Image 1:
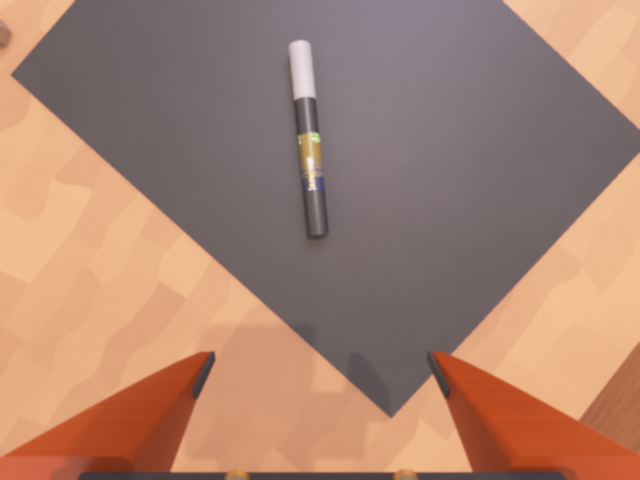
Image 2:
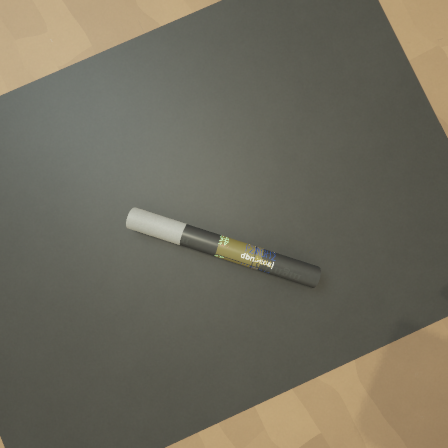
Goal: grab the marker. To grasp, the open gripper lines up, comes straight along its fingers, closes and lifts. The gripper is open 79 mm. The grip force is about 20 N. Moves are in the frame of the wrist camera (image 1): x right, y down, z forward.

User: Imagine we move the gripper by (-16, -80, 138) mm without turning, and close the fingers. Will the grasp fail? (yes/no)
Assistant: no
